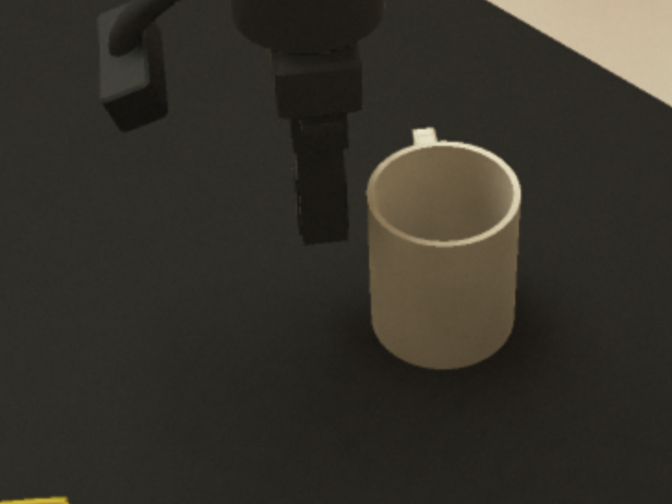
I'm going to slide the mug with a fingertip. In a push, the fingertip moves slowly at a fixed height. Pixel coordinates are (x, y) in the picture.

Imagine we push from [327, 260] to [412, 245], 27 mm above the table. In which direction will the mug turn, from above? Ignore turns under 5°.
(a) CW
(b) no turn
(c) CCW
a
